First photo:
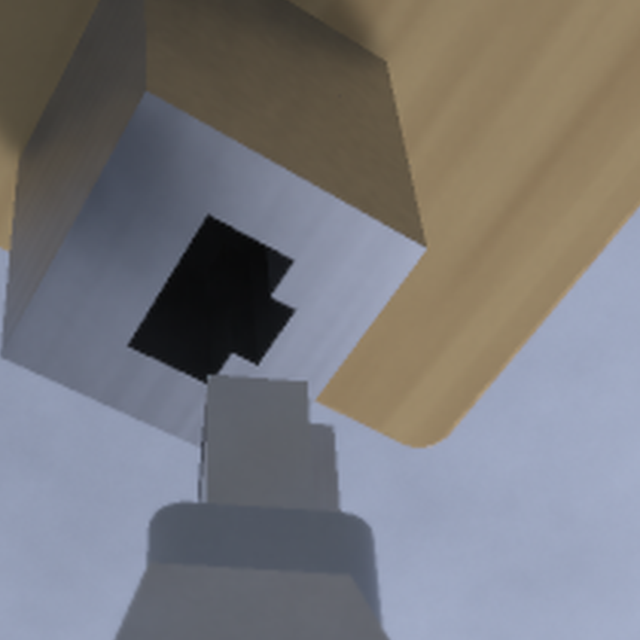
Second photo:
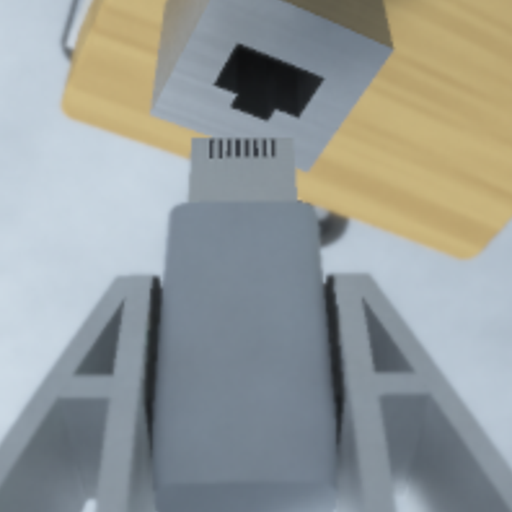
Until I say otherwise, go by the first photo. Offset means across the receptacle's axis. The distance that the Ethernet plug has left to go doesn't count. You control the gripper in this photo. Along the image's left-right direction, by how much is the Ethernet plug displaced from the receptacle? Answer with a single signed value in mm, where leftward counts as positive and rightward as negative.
-2.2 mm

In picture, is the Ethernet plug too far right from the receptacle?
Yes

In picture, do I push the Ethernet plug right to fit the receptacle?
No

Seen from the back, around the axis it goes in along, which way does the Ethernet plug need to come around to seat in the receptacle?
Clockwise

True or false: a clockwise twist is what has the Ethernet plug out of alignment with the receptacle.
False

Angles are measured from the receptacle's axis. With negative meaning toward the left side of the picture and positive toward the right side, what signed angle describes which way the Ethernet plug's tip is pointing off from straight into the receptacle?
+2°

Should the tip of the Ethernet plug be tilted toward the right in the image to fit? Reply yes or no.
no

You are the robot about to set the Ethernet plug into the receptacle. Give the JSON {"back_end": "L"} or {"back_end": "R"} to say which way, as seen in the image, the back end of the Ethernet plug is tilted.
{"back_end": "L"}

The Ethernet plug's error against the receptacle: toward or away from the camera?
Away

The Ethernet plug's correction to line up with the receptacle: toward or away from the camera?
Toward
